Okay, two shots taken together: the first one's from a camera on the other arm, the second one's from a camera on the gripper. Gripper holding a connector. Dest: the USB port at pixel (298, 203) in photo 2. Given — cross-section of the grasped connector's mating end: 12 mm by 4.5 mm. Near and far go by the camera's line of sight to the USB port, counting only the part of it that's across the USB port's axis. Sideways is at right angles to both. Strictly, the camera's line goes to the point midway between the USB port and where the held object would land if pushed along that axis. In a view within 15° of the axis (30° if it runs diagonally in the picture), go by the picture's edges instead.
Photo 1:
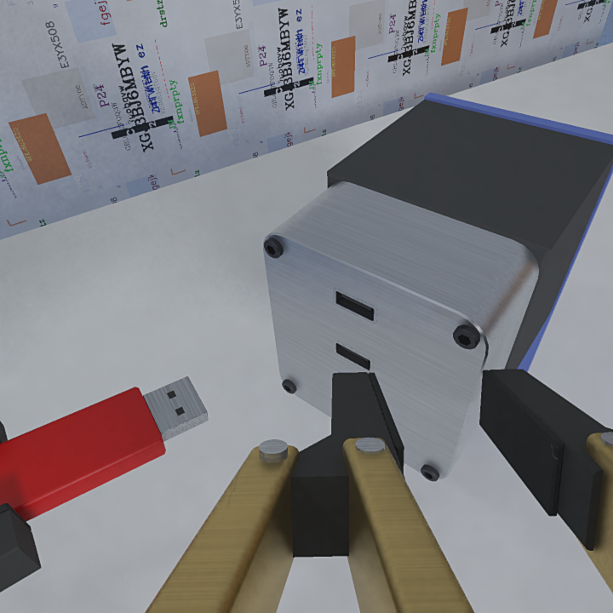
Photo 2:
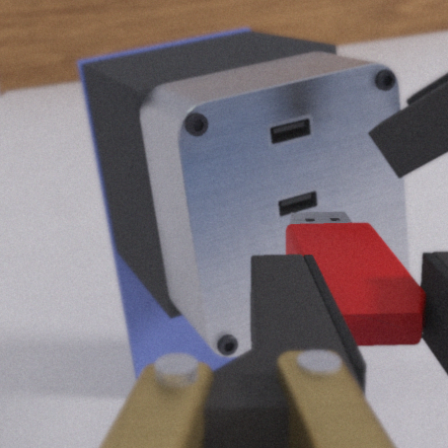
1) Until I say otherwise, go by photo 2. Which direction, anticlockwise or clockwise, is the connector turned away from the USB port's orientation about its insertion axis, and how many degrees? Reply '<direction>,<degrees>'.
clockwise,8

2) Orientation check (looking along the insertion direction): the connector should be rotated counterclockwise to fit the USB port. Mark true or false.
True

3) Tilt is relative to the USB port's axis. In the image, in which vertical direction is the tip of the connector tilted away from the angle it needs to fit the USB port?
Up

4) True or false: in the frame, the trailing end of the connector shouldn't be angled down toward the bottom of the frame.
True

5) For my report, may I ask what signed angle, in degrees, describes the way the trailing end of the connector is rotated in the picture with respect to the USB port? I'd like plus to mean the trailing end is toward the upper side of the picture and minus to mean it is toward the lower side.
-10°

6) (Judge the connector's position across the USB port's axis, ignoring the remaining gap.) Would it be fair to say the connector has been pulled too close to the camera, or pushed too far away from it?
pulled

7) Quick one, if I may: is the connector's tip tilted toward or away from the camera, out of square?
Away
